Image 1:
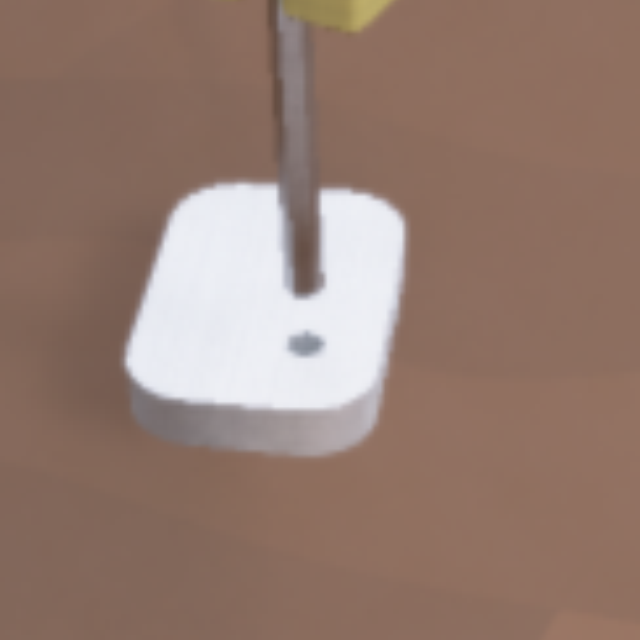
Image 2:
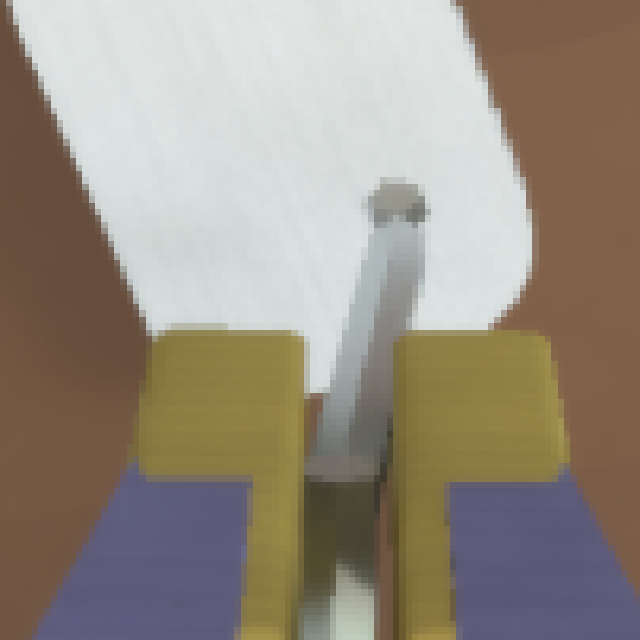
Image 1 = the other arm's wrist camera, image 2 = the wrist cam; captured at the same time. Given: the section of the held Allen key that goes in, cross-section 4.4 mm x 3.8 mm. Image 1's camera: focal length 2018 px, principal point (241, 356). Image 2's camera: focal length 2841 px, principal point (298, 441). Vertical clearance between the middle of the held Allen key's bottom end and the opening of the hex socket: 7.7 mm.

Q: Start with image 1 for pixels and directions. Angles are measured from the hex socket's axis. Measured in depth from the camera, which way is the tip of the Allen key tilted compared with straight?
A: Toward the camera
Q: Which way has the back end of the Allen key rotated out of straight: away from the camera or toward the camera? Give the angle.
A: Away from the camera, 6°
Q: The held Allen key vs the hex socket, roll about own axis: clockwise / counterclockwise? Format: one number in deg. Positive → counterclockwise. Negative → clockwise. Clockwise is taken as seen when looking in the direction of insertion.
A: -21
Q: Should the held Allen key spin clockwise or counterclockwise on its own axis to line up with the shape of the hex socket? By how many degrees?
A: counterclockwise, 21 degrees
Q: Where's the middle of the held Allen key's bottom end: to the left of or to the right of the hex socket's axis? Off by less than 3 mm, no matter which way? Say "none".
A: none
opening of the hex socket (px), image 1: (305, 344)
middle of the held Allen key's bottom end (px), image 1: (304, 289)
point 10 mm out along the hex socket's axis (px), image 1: (304, 273)
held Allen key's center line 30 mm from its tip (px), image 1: (291, 36)
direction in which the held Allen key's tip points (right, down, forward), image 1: [0.06, 0.83, 0.56]
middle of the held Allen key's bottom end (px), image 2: (398, 247)
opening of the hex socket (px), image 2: (396, 209)
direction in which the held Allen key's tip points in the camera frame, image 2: [0.09, -0.33, 0.94]
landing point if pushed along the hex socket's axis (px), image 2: (396, 209)
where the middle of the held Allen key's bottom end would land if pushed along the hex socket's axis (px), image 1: (305, 344)
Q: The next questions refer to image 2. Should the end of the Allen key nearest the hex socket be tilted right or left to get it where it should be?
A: left
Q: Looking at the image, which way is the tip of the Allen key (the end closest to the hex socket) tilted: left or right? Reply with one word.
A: right
